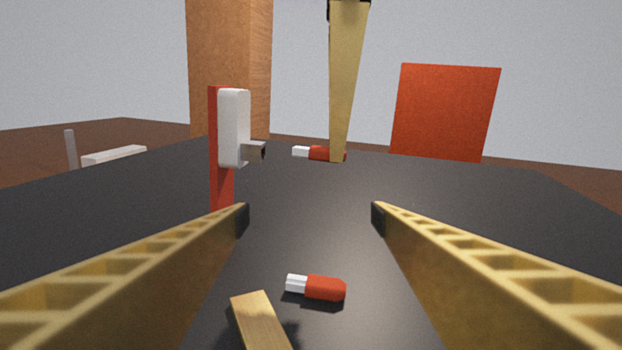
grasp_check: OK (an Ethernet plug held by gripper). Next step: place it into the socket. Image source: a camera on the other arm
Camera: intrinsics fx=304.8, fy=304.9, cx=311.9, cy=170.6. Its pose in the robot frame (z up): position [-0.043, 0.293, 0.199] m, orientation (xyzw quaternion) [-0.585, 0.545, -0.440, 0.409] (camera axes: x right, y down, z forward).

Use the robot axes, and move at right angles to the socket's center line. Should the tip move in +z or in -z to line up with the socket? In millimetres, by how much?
-z, 0.9 mm

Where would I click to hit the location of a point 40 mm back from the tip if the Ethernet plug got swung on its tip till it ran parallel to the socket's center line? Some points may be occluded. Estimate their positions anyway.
(339,154)

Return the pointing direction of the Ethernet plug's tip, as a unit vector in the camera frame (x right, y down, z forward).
[-0.97, -0.13, 0.19]

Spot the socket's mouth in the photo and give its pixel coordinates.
(263,152)

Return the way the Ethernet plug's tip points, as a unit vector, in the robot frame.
[0.20, 0.98, 0.00]

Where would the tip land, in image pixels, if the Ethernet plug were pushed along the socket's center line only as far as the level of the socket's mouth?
(267,147)

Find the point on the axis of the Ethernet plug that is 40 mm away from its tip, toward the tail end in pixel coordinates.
(339,155)

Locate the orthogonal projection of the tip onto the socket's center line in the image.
(290,154)

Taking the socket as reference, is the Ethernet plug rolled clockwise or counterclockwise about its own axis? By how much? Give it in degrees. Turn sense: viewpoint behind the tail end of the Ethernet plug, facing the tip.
Unclear from this view: probably between 26 deg clockwise and 9 deg counterclockwise. A closer look or another angle would help.

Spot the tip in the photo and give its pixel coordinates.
(293,150)

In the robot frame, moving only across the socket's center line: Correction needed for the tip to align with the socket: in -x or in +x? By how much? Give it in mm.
Can't tell exactly from this view: somewhere between 18.0 mm -x and 7.0 mm -x. I'd look again from closer, or from another side.

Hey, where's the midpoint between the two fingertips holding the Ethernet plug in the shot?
(335,161)

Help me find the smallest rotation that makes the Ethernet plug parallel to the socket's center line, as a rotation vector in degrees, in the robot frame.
[0, 0, 5]

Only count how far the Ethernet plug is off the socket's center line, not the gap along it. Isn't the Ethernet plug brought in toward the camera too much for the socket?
No

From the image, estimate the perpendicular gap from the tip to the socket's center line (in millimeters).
13.7 mm

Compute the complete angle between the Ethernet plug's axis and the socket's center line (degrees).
5 deg
